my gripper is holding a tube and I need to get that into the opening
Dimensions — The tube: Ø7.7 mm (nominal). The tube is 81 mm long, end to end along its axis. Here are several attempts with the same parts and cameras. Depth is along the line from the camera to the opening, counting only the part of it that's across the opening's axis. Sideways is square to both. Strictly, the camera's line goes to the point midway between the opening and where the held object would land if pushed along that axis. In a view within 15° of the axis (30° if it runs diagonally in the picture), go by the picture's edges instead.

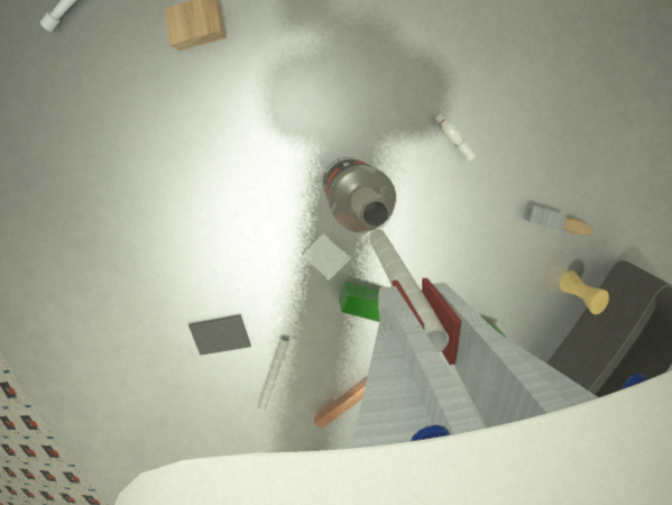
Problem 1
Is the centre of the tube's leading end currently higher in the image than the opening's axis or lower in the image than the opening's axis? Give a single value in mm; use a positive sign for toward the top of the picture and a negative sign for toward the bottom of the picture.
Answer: -10
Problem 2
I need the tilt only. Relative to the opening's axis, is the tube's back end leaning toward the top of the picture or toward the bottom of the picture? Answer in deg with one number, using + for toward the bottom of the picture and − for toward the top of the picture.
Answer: 3
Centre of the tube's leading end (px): [377, 237]
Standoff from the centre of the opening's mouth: 2 mm

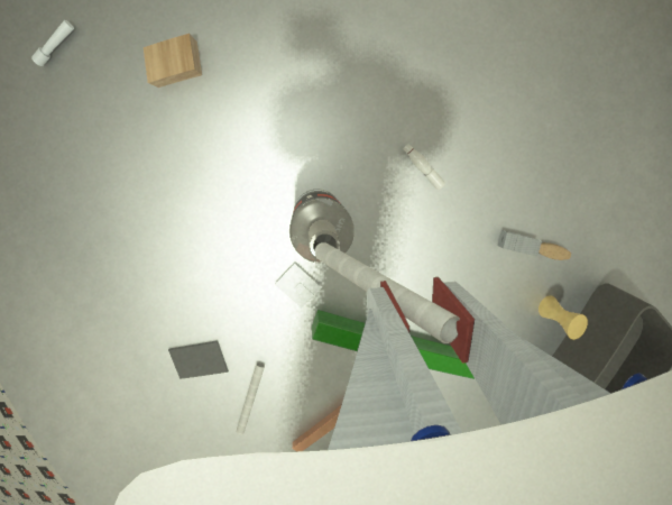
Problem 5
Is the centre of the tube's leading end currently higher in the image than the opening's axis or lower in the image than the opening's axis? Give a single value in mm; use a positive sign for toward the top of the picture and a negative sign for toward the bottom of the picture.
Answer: 0
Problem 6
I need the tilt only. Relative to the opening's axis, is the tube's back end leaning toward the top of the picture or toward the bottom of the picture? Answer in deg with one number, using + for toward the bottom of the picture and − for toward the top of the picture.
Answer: 2
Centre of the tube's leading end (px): [322, 251]
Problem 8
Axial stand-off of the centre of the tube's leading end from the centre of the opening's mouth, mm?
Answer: Hard to tell when looking along the axis: about 1 to 19 mm. A side view would help.

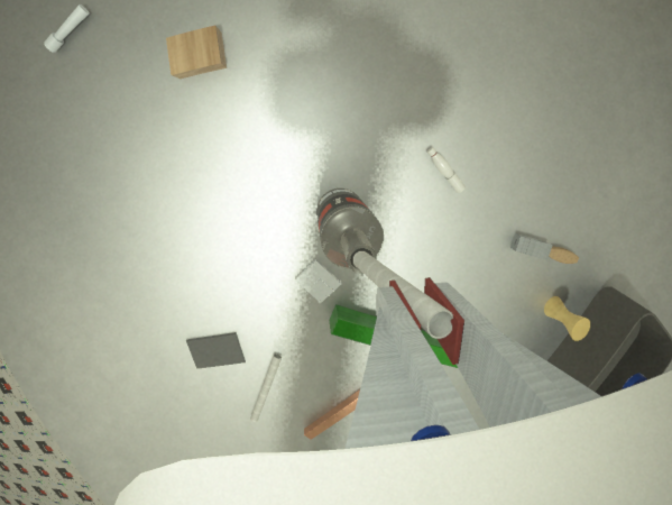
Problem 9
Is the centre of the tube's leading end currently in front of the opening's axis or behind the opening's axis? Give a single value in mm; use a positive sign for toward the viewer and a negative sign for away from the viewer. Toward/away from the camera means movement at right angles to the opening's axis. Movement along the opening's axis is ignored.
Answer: 4
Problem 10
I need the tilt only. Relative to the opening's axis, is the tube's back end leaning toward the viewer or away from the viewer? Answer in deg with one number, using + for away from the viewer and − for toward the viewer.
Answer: -4
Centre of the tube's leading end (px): [361, 259]
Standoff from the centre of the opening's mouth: 10 mm

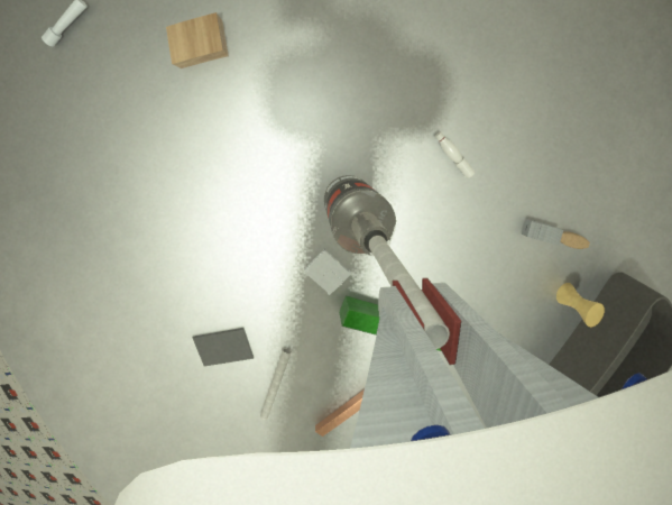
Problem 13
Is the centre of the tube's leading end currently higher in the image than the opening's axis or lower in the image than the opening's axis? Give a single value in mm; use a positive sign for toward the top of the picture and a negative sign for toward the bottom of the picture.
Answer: 0
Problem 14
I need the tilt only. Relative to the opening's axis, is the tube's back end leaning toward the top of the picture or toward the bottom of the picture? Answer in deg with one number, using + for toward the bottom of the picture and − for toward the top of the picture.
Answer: 0
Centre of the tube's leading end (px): [377, 244]
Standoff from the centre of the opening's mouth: 4 mm
